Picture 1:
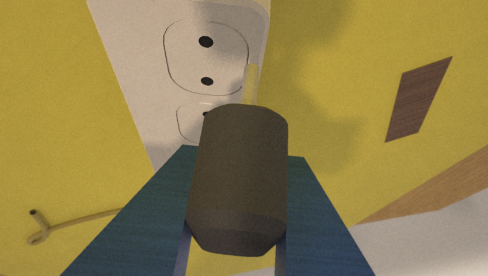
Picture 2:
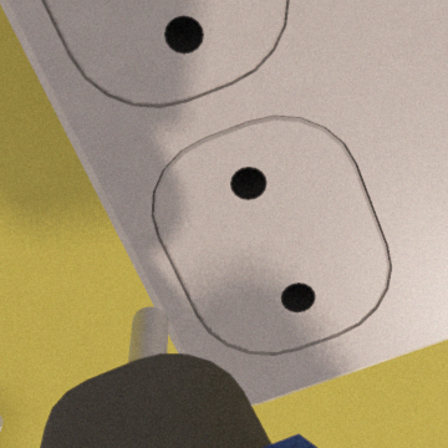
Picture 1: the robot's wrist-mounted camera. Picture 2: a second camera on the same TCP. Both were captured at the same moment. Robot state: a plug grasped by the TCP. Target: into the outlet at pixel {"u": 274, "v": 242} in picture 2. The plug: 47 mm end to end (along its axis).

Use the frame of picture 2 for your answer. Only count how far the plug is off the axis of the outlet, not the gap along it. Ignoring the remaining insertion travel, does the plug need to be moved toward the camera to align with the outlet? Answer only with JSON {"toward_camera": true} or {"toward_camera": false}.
{"toward_camera": true}

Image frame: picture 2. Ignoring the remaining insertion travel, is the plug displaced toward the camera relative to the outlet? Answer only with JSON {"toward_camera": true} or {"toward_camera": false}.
{"toward_camera": false}

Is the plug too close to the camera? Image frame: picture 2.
No.

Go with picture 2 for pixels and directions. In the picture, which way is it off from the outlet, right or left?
left

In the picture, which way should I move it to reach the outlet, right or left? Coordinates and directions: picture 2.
right

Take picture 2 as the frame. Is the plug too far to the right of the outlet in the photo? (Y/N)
N

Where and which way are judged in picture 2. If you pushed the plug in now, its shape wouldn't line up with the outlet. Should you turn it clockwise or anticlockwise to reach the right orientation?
Turn it clockwise.
